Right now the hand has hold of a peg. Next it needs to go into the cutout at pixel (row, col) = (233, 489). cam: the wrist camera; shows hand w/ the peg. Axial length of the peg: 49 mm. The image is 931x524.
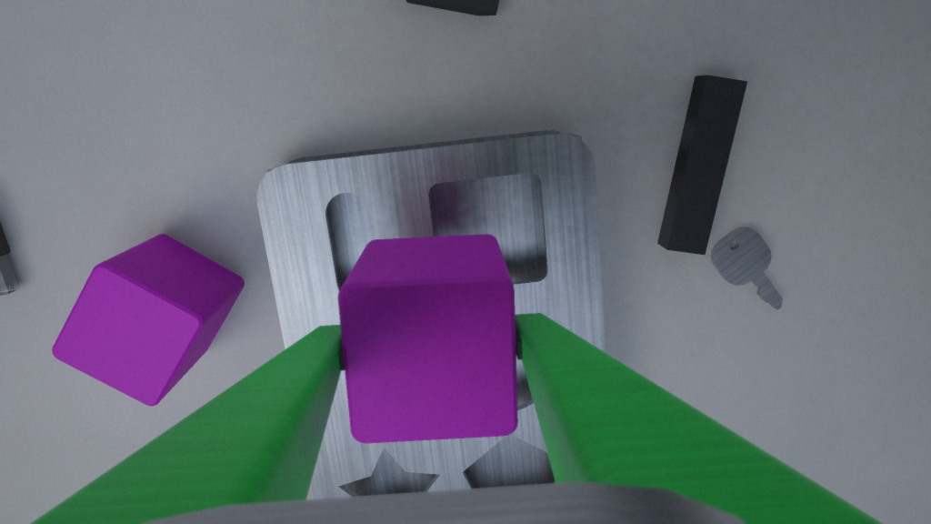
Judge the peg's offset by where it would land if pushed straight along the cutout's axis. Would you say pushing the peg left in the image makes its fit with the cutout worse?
Yes
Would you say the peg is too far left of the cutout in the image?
Yes
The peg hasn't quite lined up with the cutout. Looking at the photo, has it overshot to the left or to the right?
It has overshot to the left.
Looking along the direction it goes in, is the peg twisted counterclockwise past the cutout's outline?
No.
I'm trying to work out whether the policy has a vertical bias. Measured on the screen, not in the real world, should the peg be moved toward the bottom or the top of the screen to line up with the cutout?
Top
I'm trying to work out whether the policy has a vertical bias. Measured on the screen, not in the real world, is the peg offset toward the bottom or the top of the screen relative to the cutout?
Bottom
